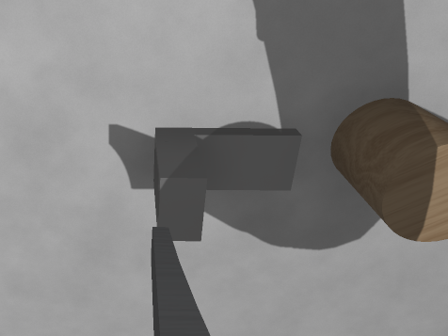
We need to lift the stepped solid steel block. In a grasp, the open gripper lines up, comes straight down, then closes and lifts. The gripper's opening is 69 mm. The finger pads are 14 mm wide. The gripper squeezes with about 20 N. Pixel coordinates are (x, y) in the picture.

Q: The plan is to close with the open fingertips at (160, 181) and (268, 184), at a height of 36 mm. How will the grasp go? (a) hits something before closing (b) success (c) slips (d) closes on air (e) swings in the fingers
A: a
